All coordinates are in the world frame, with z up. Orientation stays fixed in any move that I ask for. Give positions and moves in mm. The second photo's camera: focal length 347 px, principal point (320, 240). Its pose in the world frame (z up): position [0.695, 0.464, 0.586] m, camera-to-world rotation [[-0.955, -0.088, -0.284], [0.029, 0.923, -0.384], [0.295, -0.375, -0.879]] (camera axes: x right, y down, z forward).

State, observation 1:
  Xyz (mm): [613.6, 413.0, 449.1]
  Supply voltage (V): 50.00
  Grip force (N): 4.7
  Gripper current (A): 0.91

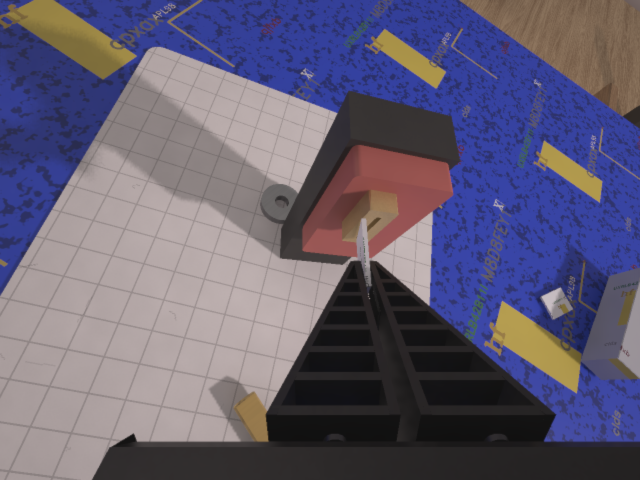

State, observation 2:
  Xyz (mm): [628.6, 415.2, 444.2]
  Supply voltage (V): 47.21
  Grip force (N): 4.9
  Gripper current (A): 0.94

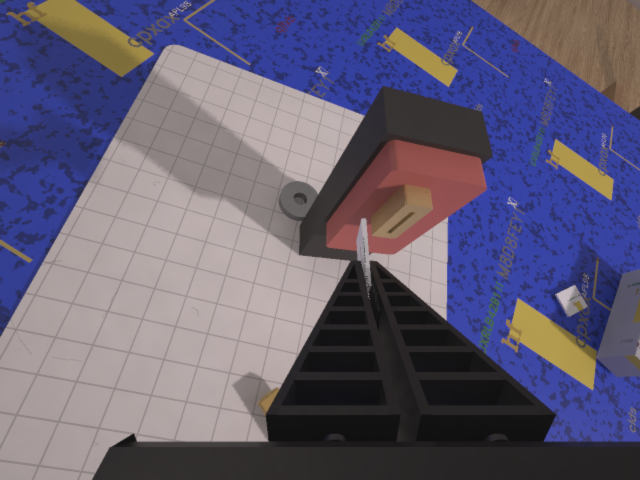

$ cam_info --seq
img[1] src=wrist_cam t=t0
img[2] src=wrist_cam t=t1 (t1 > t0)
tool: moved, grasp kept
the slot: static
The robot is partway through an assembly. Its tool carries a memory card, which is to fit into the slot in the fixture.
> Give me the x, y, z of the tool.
[628.6, 415.2, 444.2]

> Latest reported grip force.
4.9 N
